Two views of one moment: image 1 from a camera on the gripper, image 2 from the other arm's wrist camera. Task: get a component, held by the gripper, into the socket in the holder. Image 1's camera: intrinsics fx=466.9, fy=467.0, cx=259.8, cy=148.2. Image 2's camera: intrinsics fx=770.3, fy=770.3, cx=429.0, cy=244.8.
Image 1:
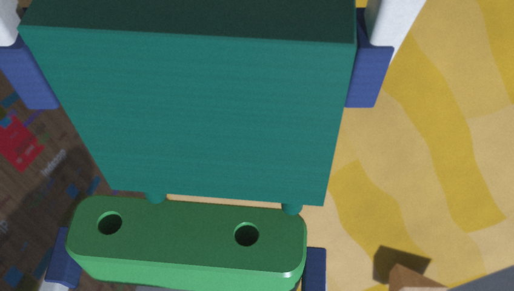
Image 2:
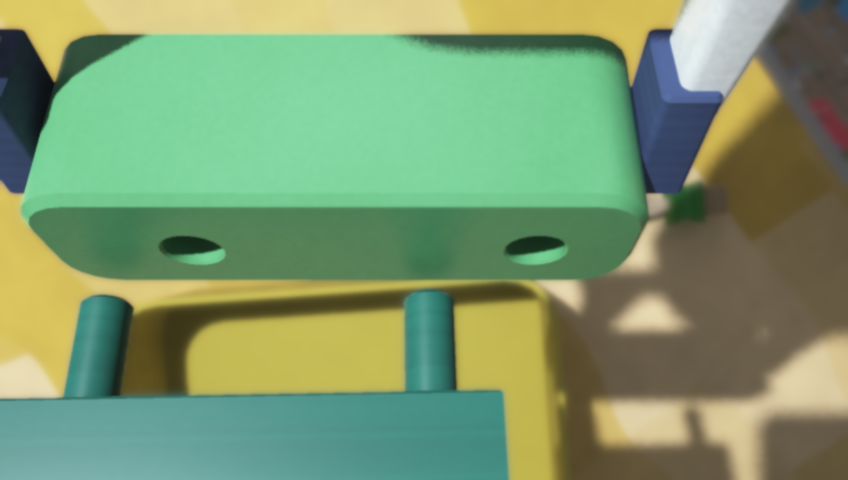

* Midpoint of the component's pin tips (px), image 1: (223, 200)
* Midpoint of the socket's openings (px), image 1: (177, 228)
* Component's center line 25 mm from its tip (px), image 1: (214, 151)
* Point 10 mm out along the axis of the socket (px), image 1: (171, 213)
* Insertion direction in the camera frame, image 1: [0.00, 0.53, 0.85]
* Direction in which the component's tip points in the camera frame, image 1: [0.02, 0.55, 0.83]
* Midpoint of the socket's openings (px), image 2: (364, 250)
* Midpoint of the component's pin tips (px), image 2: (269, 299)
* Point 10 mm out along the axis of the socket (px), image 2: (360, 336)
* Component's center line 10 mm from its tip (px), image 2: (263, 381)
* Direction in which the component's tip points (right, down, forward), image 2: [-0.02, -0.90, 0.43]
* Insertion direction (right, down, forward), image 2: [0.00, -0.89, 0.45]
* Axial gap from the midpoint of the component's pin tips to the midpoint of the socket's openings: 2 mm
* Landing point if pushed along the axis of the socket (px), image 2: (271, 281)
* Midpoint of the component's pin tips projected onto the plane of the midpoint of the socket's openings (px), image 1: (224, 204)

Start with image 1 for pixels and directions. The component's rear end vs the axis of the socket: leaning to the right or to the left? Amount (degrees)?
1° left

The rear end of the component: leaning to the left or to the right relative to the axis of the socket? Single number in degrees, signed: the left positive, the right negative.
1

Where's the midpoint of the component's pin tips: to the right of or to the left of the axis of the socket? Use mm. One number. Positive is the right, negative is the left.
14

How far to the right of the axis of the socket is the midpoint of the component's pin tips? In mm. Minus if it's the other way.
14

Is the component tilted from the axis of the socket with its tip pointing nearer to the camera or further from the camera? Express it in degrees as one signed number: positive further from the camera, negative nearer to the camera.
-2

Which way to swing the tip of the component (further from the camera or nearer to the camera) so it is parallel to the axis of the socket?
Further

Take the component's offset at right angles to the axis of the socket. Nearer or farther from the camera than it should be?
farther

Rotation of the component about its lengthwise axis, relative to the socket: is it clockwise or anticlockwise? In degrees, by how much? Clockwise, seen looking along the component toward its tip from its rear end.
1° clockwise

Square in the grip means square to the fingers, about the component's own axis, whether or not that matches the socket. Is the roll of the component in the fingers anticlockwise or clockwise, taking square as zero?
Clockwise

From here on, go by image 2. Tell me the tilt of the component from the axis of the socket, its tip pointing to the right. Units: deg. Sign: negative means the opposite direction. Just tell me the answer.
-1
